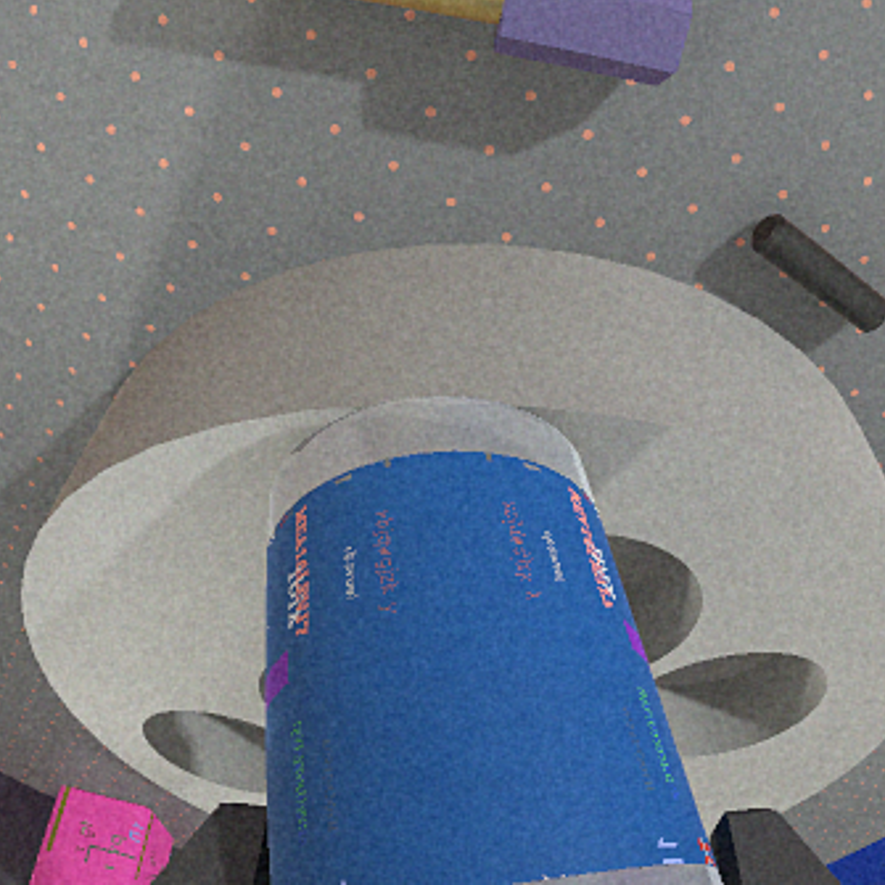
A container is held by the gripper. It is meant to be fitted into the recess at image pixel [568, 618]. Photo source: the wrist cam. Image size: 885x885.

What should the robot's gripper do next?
Tilt the container's rear end 10° left and 5° towards the camera, pivoting on its leading end. Shift the container 24 mm right and 39 mm away from the camera. Then push it straight in.
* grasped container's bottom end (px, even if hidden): [428, 500]
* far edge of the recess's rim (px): [562, 684]
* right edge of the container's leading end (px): [569, 483]
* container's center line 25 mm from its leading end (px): [448, 641]
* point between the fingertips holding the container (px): [498, 835]
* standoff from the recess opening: 5 mm
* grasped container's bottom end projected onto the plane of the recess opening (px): [430, 476]
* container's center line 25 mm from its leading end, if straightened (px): [414, 635]
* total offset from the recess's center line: 46 mm
